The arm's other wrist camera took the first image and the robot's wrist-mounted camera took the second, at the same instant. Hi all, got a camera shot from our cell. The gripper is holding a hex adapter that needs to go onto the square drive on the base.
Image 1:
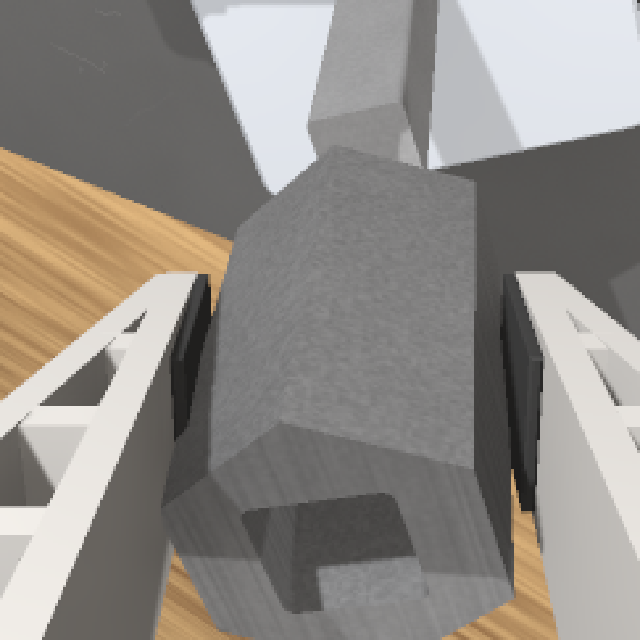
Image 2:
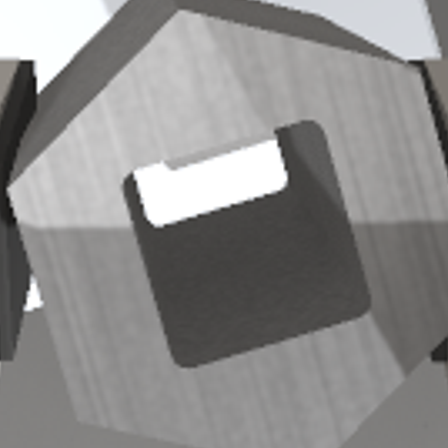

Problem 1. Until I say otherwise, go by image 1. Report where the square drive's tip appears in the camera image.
(367, 154)
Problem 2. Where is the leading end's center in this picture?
(373, 260)
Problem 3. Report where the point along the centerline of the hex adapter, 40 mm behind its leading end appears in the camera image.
(338, 537)
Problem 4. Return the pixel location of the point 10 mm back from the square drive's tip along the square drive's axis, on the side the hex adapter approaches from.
(360, 197)
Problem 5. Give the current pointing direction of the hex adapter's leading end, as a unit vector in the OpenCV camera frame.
[0.10, -0.57, 0.81]
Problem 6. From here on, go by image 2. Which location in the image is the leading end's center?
(200, 138)
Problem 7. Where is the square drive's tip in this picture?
(207, 97)
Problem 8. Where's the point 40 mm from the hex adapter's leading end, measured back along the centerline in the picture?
(244, 237)
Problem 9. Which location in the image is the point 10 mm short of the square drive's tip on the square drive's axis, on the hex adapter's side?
(215, 110)
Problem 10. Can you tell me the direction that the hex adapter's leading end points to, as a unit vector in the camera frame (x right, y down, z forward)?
[-0.07, -0.08, 0.99]
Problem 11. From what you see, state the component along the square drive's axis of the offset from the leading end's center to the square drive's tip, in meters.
0.0236 m
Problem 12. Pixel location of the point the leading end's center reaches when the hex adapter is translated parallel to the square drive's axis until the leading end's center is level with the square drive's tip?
(184, 103)
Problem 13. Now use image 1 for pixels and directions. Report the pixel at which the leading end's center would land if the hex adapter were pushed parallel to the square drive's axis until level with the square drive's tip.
(386, 151)
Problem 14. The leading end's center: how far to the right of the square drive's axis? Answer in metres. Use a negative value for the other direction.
0.0024
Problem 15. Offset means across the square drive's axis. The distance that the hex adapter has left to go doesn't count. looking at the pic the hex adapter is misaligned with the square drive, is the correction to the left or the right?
to the left
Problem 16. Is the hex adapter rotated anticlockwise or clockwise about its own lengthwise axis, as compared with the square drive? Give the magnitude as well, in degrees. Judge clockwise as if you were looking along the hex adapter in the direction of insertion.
Clockwise, 1°
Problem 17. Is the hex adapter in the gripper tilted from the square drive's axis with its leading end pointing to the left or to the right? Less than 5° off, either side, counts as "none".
none
